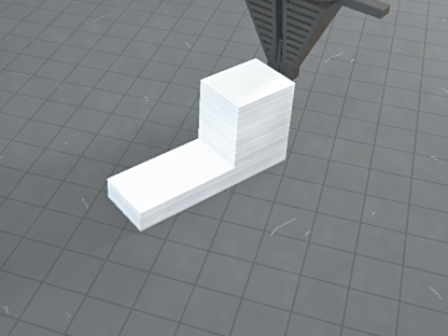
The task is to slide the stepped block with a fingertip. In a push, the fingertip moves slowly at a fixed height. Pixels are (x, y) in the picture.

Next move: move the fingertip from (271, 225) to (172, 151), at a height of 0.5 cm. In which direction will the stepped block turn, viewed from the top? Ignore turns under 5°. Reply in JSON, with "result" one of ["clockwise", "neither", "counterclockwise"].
{"result": "clockwise"}
